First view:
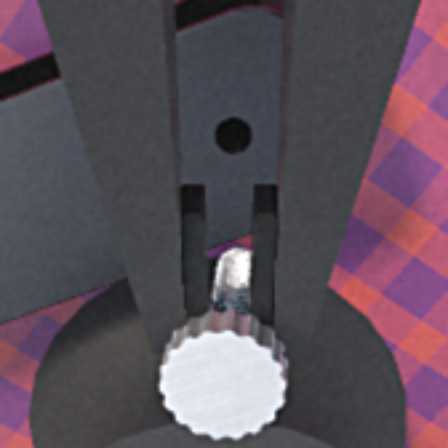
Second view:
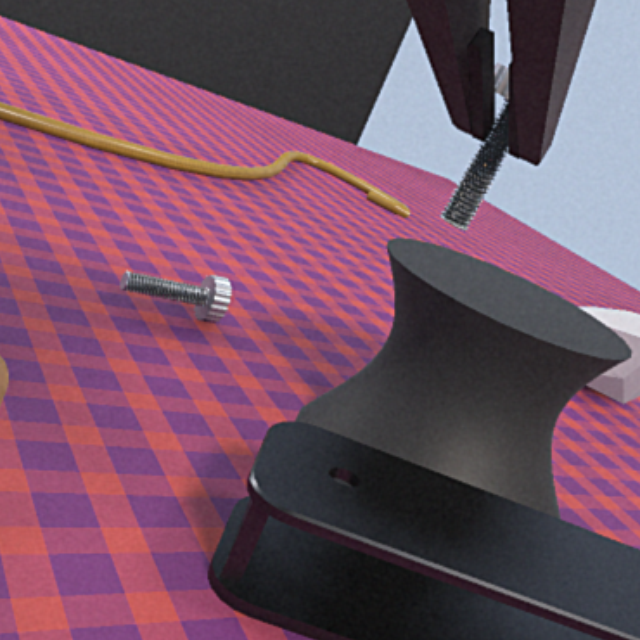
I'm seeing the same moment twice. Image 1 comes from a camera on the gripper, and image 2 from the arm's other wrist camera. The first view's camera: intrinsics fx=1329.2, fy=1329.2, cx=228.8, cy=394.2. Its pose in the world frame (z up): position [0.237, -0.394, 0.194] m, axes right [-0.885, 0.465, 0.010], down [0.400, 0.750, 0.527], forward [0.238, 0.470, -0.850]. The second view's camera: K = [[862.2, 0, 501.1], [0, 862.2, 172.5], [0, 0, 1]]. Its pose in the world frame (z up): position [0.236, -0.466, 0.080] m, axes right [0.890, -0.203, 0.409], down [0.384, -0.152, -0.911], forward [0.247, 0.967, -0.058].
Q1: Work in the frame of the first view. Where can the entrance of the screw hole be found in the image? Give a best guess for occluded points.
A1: (233, 135)
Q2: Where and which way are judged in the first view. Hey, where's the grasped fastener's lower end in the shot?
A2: (240, 267)
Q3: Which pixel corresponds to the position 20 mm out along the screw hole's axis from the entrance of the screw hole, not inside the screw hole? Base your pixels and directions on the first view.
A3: (235, 192)
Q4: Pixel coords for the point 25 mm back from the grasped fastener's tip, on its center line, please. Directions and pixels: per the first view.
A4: (222, 385)
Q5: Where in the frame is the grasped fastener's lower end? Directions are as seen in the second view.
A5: (453, 223)
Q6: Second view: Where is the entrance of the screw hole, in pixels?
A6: (344, 476)
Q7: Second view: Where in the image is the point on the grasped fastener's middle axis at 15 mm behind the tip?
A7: (499, 139)
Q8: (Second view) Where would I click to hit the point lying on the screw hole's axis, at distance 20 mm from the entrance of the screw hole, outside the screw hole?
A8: (394, 365)
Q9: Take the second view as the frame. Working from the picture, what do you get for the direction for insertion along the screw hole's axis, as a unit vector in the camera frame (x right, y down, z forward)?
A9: [-0.41, 0.91, 0.06]
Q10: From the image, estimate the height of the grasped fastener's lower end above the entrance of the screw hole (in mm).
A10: 45.0 mm
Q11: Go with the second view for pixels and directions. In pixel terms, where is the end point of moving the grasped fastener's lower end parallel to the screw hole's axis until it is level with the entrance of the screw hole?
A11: (338, 479)
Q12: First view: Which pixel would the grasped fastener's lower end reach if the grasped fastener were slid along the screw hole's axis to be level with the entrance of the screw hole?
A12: (234, 123)
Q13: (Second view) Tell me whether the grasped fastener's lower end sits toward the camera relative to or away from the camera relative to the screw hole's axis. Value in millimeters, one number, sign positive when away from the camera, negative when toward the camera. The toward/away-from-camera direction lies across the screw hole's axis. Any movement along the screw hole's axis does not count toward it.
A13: -1.6
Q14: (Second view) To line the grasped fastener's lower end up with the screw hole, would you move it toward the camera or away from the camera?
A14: Away
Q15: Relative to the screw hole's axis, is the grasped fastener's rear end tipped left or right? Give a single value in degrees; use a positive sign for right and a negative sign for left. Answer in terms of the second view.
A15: 4.6
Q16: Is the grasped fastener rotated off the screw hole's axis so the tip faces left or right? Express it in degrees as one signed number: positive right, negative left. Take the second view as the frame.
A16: -4.6
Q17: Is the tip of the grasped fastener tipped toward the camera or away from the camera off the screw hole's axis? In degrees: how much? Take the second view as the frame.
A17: Away, 1.3°
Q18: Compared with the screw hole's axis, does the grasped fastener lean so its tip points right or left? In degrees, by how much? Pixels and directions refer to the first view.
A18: Right, 4.7°
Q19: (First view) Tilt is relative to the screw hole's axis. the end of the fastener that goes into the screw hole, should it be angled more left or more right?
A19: left
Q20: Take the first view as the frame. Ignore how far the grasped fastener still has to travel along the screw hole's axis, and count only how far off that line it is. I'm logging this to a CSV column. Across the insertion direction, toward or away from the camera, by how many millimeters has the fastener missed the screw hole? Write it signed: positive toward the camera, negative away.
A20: 1.7
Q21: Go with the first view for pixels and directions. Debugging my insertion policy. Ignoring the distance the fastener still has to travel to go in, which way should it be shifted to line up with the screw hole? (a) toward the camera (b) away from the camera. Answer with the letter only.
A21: b
